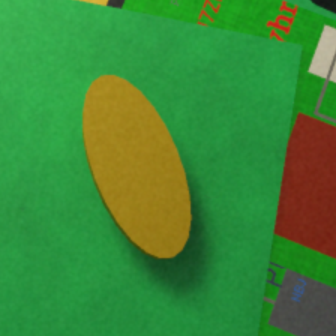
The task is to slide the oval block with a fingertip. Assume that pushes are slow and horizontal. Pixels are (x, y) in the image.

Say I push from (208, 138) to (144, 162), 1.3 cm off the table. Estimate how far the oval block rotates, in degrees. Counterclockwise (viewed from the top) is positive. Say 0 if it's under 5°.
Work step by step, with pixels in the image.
In the image, it goes mostly left.
The center of mass is at (134, 166).
The push's line passes through the center of mass.
Pushing left, through the center of mass, slides it with almost no turn.
Answer: 0
